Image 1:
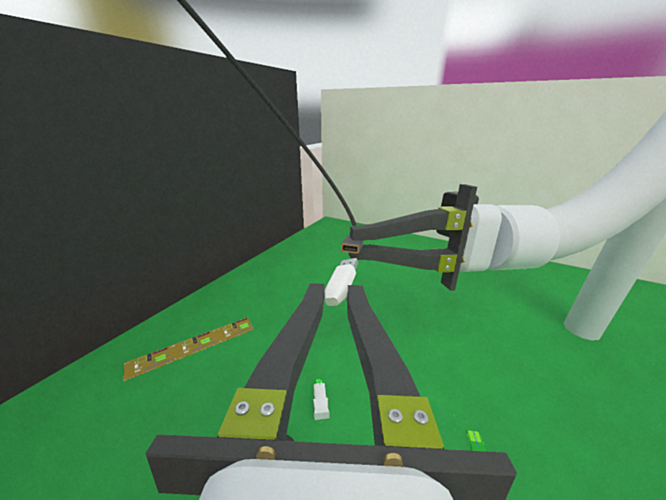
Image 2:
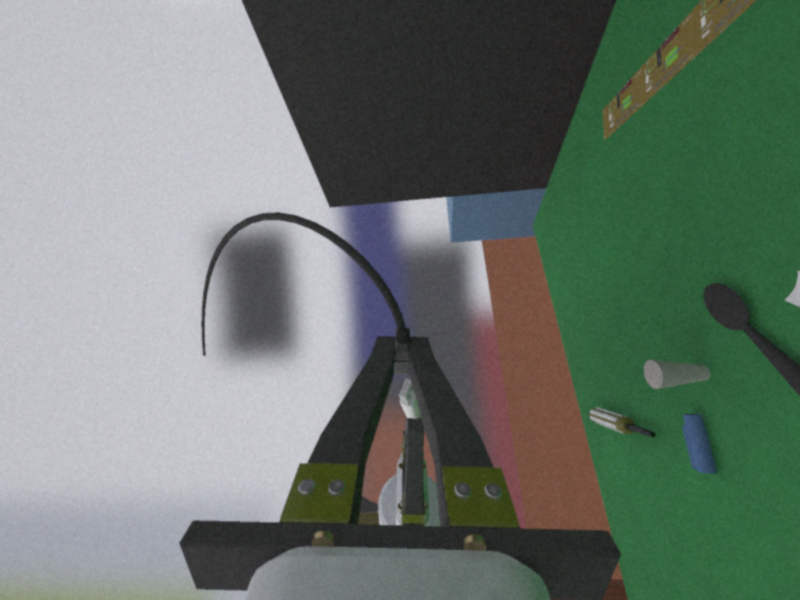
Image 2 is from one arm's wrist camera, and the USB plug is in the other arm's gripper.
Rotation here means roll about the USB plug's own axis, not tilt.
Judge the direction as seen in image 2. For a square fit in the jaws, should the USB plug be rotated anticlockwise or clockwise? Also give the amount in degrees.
anticlockwise, 23.4°
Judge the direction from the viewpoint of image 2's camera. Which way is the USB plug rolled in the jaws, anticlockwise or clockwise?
clockwise
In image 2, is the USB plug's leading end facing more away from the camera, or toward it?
toward
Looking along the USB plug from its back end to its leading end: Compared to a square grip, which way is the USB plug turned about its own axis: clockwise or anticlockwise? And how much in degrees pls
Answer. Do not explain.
anticlockwise, 23.4°
